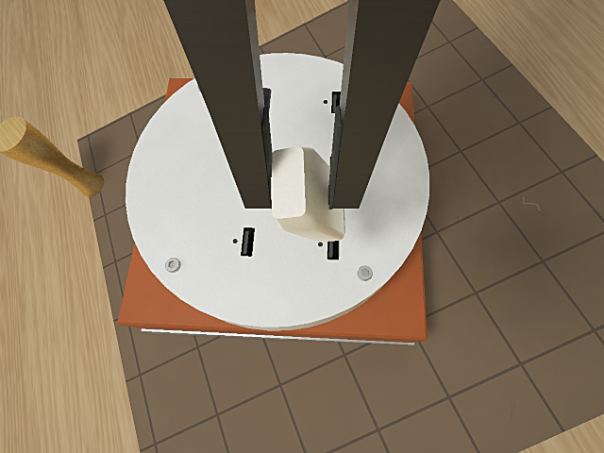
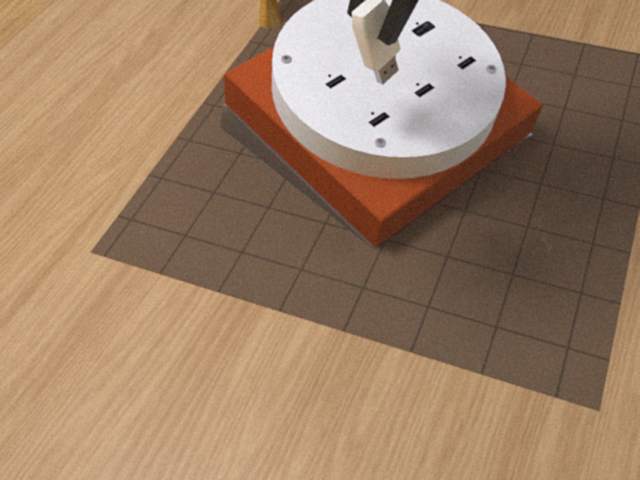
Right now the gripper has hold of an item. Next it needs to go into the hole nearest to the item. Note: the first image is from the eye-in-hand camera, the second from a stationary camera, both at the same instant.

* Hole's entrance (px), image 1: (333, 245)
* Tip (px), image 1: (337, 215)
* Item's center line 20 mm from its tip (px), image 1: (319, 203)
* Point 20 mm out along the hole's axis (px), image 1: (335, 228)
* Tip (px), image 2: (387, 76)
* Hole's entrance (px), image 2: (379, 119)
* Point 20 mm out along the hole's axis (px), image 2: (384, 93)
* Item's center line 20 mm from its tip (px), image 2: (379, 45)
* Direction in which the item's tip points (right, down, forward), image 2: [0.28, 0.59, 0.76]
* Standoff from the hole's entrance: 31.9 mm
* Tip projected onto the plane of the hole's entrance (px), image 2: (379, 119)
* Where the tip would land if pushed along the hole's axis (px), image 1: (333, 245)
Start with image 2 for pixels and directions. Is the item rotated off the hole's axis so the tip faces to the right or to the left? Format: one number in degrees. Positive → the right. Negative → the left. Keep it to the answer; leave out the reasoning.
21
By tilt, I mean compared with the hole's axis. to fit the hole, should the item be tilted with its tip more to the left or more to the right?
left
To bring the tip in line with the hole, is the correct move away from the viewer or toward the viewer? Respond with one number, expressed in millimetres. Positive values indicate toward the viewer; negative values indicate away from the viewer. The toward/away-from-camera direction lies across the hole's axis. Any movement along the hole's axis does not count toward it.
0.0
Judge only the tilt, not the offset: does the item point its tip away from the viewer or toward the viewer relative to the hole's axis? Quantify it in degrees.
1 degree toward
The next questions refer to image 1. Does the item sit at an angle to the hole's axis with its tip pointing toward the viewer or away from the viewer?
Away
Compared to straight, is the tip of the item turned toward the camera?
No
